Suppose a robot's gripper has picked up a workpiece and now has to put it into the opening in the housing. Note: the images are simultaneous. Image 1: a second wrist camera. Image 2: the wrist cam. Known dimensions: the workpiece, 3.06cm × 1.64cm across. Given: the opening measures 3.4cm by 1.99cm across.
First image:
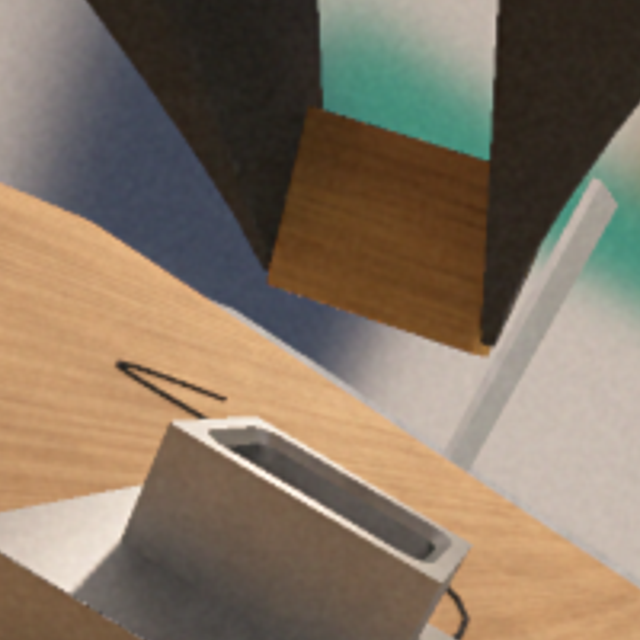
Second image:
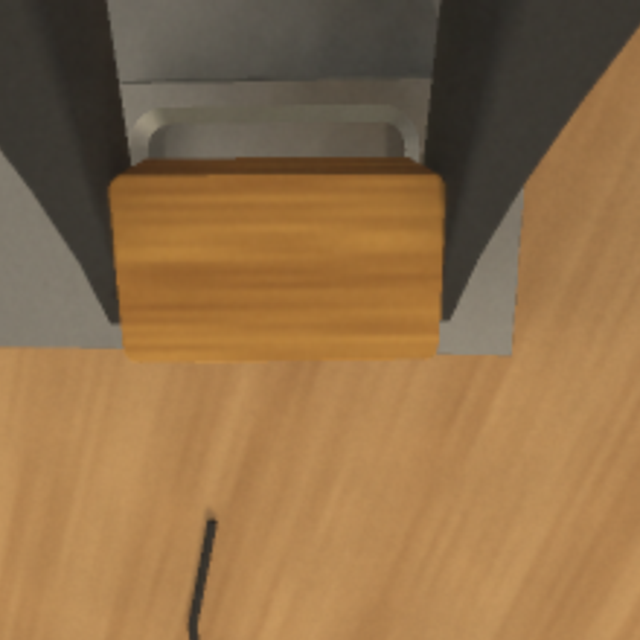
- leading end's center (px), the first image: (382, 322)
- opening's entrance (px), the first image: (337, 489)
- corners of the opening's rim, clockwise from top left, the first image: (213, 437), (268, 431), (444, 535), (419, 559)
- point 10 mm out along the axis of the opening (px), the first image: (366, 431)
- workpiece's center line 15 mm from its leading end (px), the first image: (413, 213)
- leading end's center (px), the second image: (279, 240)
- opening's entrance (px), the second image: (273, 209)
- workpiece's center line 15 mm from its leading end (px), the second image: (279, 259)
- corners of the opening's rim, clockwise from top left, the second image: (141, 125), (404, 122), (401, 290), (156, 287)
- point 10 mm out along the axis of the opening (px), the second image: (259, 220)
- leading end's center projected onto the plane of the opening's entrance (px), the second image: (313, 209)
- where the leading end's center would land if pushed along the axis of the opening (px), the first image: (308, 472)
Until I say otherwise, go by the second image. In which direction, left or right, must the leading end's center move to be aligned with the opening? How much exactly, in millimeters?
5.2 mm left
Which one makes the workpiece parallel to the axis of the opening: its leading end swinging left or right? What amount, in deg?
10 degrees right
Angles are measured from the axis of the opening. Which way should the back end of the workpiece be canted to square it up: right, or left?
It should be canted left.
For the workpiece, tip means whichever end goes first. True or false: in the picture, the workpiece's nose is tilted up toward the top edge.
False
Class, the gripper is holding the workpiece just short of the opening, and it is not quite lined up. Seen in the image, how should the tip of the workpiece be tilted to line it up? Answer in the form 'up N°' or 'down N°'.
up 2°
